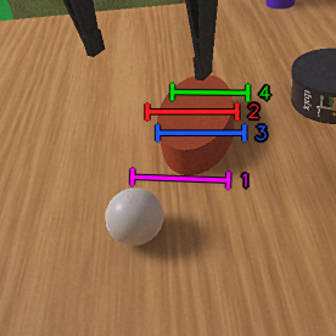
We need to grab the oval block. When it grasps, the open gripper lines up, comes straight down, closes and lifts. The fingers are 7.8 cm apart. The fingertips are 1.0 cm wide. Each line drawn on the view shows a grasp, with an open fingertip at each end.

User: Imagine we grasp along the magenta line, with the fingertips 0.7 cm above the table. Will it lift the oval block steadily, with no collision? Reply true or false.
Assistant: false
